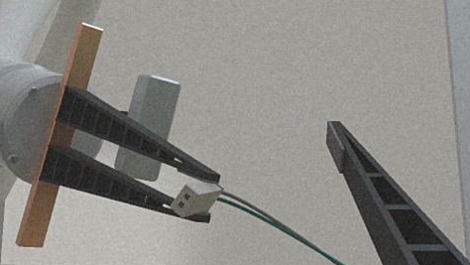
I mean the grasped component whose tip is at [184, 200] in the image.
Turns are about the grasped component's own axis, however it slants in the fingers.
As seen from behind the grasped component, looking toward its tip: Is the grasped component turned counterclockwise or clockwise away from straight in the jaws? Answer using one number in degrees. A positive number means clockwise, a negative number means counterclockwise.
-22
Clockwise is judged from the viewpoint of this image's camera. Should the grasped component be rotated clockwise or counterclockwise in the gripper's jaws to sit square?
counterclockwise
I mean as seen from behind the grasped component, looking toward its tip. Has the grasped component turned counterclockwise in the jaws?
yes
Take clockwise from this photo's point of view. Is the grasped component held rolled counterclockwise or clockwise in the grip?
clockwise
